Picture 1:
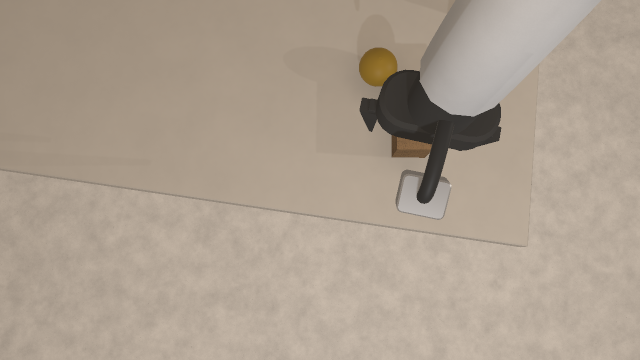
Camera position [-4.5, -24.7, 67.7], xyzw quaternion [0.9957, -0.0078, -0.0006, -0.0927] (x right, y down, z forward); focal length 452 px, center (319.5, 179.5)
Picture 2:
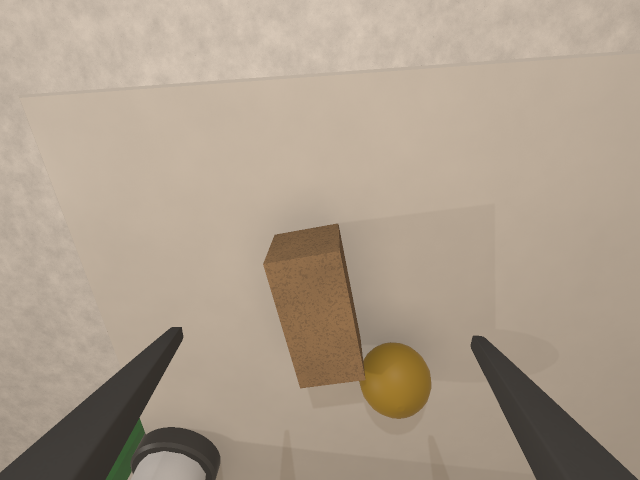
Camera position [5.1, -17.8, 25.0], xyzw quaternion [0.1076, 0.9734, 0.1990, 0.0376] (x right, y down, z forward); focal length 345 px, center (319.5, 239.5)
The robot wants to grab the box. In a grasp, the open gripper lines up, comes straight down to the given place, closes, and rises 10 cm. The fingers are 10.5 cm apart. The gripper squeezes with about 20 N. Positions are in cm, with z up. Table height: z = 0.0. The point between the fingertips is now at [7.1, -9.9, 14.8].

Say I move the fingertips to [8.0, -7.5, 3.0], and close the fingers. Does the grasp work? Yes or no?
Yes

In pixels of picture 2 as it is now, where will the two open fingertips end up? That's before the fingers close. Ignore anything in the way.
[249, 254] and [397, 258]

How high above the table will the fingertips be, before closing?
3.0 cm

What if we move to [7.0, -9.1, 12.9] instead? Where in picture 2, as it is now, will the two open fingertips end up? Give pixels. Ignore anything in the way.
[210, 318] and [458, 325]

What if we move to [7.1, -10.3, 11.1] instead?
[211, 272] and [440, 278]

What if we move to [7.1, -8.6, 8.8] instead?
[236, 280] and [430, 285]

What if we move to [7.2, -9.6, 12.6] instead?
[201, 304] and [448, 311]

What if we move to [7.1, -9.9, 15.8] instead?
[171, 350] and [482, 359]

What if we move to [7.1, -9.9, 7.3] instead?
[235, 247] and [421, 251]

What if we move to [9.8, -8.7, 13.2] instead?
[149, 340] and [393, 347]
